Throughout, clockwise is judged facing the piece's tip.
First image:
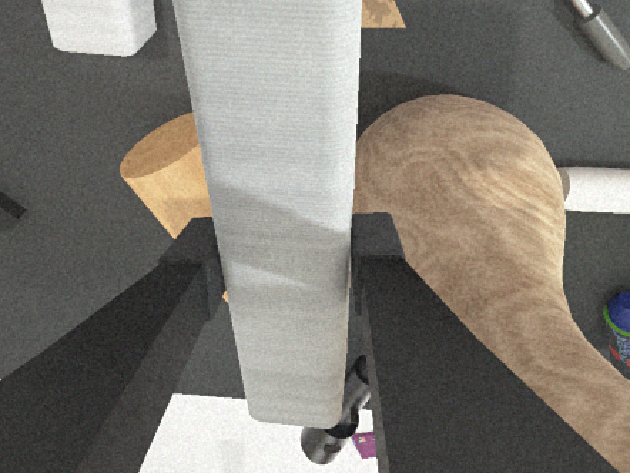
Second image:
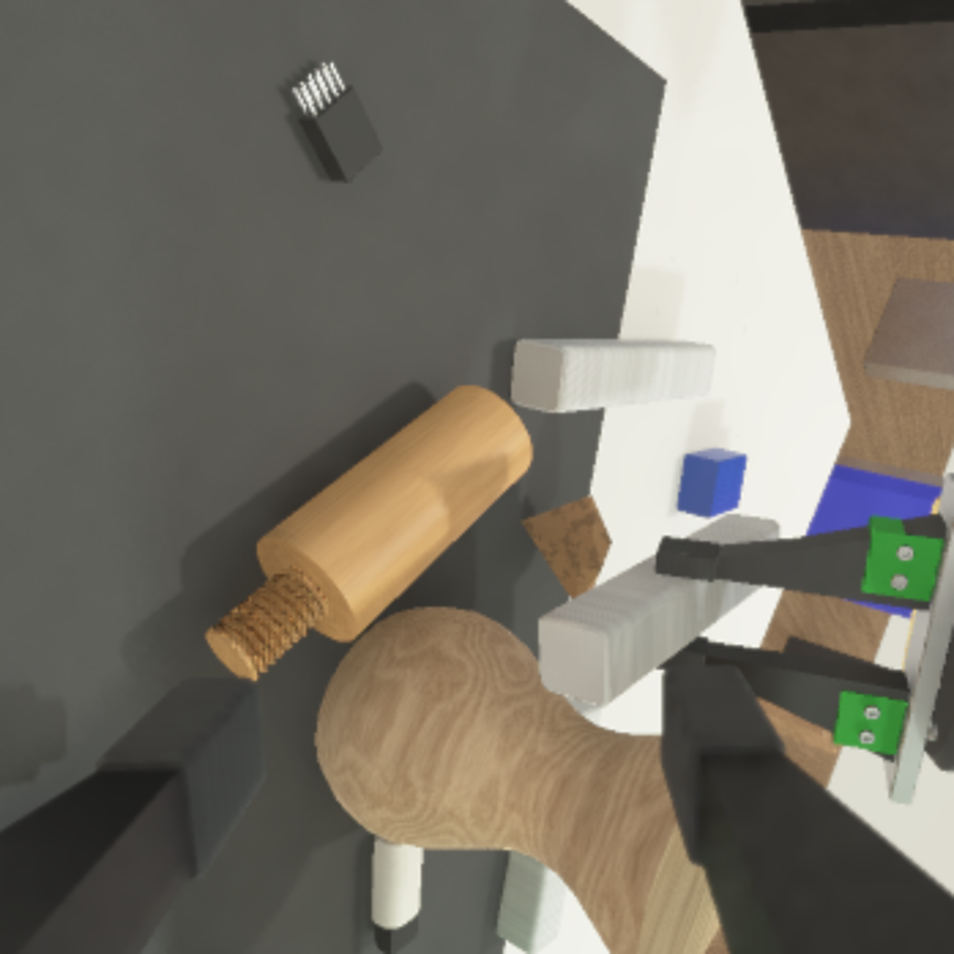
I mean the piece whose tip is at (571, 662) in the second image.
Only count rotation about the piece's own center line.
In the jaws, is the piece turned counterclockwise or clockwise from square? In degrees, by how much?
counterclockwise, 7 degrees
